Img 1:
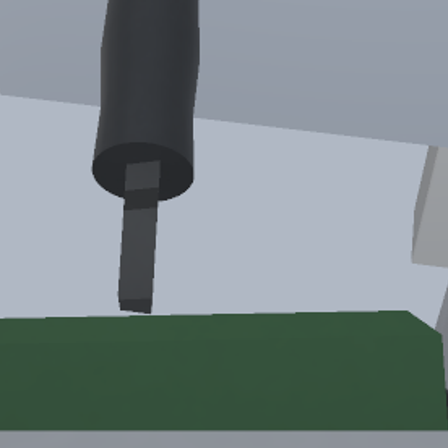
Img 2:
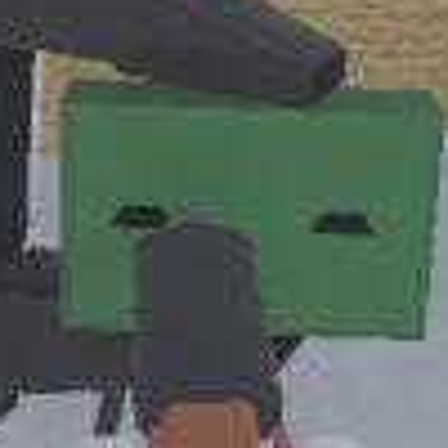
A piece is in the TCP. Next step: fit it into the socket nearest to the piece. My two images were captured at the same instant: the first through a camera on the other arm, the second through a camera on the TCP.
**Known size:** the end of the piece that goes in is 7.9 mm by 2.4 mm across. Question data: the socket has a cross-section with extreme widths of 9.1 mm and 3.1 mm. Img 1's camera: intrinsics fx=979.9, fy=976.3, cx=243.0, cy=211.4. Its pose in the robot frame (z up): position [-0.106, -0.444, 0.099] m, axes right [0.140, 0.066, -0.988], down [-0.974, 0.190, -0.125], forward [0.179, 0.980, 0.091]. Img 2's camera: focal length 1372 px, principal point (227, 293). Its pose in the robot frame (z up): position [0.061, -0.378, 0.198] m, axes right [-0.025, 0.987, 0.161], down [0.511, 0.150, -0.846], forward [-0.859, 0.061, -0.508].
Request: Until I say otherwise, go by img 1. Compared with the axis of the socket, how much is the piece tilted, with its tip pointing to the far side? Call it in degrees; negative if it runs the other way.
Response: -3.2
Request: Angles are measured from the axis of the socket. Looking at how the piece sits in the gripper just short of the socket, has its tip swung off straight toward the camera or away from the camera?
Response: Its tip has swung 3.2° toward the camera.
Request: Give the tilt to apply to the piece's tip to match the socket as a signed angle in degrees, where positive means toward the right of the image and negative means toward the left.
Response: +3.7°
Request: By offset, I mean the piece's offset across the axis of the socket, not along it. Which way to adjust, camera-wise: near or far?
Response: Near.
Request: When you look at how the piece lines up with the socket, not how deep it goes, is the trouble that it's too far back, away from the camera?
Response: Yes
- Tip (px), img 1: (135, 305)
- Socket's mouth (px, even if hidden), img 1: (133, 328)
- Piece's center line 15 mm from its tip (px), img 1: (147, 111)
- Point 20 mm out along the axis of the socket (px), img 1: (132, 40)
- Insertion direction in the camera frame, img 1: [0.03, 0.98, -0.19]
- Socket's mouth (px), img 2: (142, 216)
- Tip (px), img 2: (190, 222)
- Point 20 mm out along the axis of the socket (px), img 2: (133, 268)
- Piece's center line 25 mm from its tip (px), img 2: (198, 302)
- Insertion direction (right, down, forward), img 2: [0.00, -0.36, 0.93]
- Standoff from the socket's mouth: 0.2 cm
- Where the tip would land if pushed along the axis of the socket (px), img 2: (191, 217)
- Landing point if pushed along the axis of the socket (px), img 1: (135, 335)
